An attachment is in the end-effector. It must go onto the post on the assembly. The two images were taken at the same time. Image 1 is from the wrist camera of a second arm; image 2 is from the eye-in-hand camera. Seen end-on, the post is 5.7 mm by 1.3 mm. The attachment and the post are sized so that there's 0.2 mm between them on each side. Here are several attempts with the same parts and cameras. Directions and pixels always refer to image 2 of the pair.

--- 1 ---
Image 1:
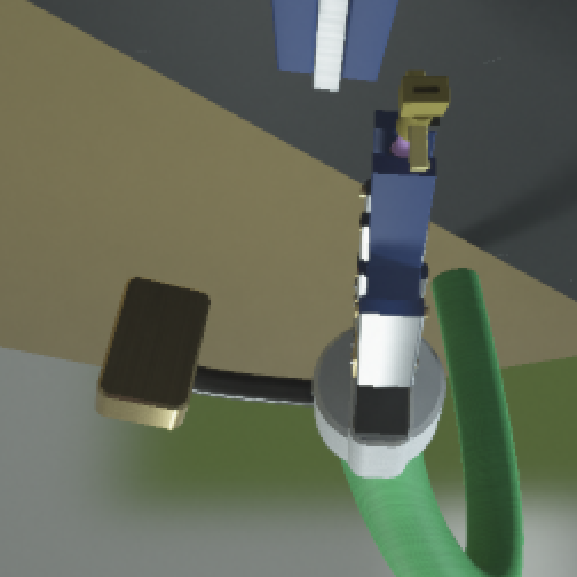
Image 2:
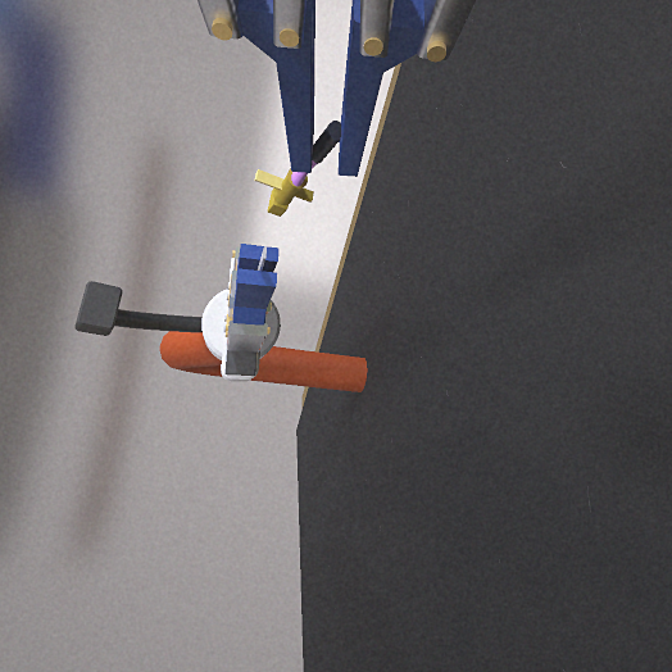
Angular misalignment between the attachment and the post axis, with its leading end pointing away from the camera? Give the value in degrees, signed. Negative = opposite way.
-4
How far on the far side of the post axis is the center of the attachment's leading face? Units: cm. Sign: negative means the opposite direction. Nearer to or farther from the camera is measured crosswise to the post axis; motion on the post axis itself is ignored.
2.34
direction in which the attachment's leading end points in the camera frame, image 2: [-0.47, 0.19, 0.86]
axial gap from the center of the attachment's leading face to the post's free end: 0.10 cm

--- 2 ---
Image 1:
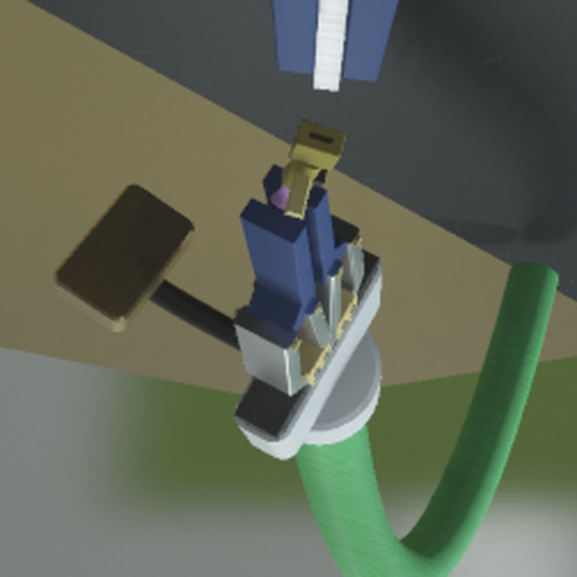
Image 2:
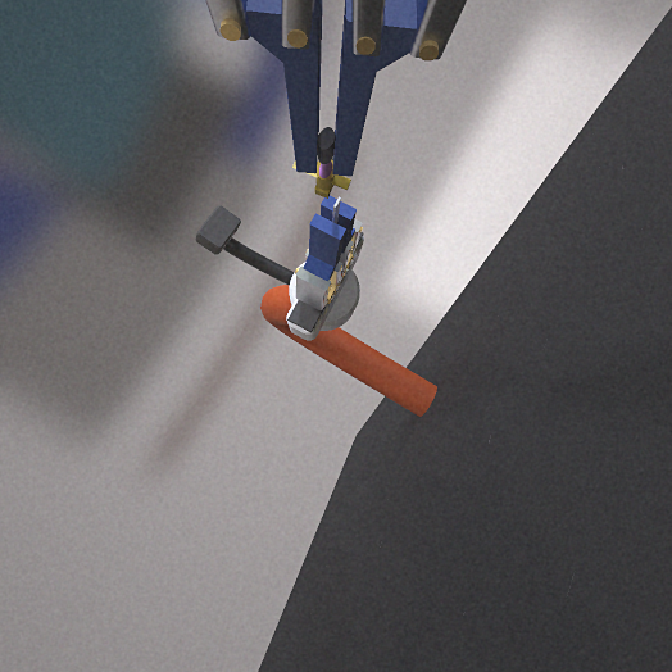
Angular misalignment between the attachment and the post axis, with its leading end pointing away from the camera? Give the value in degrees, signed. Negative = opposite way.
12
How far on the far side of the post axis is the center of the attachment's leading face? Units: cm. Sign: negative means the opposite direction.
0.26
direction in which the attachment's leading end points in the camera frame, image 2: [-0.07, -0.02, 1.00]
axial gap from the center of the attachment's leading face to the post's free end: 1.12 cm

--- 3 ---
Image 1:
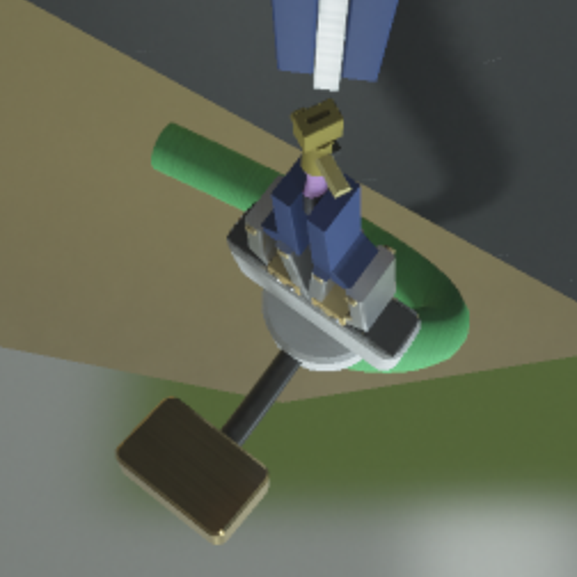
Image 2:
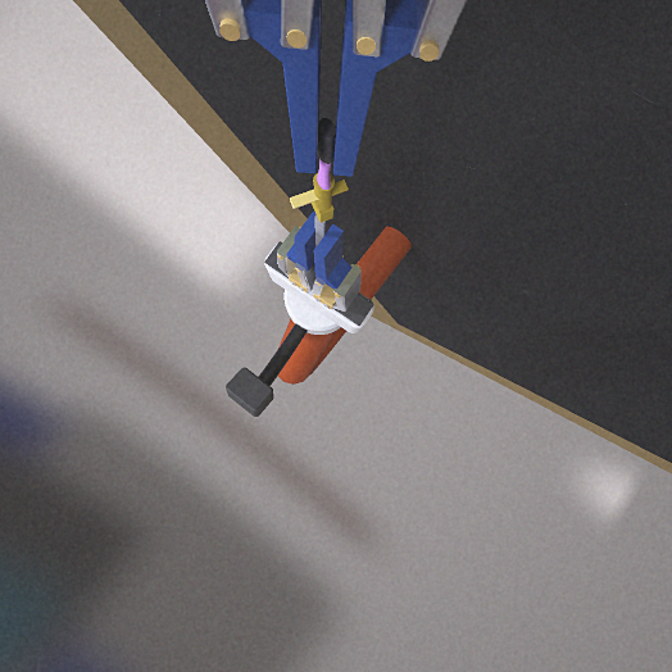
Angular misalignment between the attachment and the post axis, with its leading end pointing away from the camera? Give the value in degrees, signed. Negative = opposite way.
-4
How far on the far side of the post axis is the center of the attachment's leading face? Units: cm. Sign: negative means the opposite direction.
-0.07
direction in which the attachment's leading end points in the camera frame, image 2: [-0.10, 0.23, 0.97]
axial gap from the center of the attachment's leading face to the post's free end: 1.36 cm
